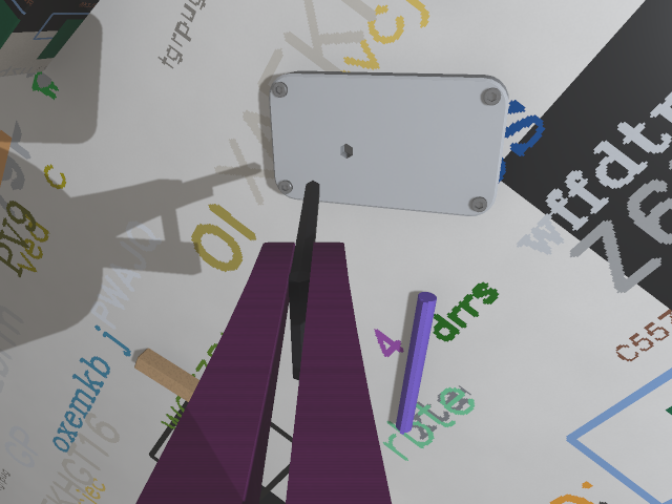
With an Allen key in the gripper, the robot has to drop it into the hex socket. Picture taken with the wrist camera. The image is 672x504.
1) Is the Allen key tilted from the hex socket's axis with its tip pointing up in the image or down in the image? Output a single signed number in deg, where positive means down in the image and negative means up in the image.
0
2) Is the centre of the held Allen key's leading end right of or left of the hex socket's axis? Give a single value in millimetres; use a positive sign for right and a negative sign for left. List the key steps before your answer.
Tip at (313, 187), hex socket at (346, 151)
Gap along the axis ≈ 34.2 mm
Pushed straight in, it lands at (344, 159)
Its miss has a component of 2.3 px left
Scale that way ≈ 2.59 px/mm
Offset = 2.3 / 2.59 = 0.9 mm
Final answer: -0.9
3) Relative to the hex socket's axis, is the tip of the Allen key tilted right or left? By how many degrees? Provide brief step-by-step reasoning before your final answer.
Tip at (313, 187)
50 mm back along its center line: (303, 258)
If it were straight, that would be at (238, 254)
The difference has a component of 61.5 px right
At about 4.12 px/mm, that's 61.5 / 4.12 = 14.9 mm
Its tail end leans asin(14.9 / 50) = 17° that way, so its tip points left
Final answer: left, 17°
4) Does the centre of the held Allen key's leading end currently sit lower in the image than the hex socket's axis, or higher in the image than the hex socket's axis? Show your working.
Tip at (313, 187), hex socket at (346, 151)
Gap along the axis ≈ 34.2 mm
Pushed straight in, it lands at (344, 159)
Its miss has a component of 8.7 px down in the image
Scale that way ≈ 2.65 px/mm
Offset = 8.7 / 2.65 = 3.3 mm
Final answer: lower
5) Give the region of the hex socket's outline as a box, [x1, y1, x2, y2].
[340, 143, 352, 158]
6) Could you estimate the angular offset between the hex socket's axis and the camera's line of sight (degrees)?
21°
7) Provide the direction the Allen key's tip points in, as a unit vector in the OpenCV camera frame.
[0.00, -0.43, 0.90]
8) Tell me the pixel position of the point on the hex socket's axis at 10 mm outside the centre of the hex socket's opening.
(338, 157)
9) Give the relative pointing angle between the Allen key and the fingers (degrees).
0°
